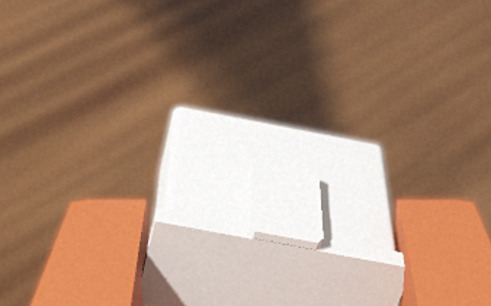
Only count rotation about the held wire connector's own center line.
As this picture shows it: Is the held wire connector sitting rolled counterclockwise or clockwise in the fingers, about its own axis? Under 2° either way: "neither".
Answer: clockwise
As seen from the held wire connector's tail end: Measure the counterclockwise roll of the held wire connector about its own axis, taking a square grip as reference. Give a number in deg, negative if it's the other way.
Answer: -13
